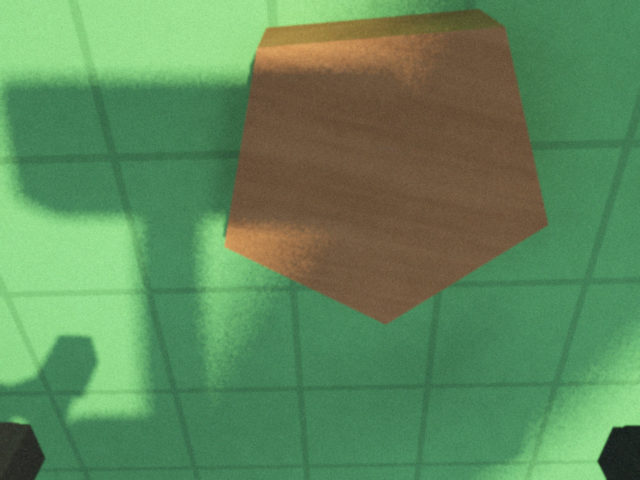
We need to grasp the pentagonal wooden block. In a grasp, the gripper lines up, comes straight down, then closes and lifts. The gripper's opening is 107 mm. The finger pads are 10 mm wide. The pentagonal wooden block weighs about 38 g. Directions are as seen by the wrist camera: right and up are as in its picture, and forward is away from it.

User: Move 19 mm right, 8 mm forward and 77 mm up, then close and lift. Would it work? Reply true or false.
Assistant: true
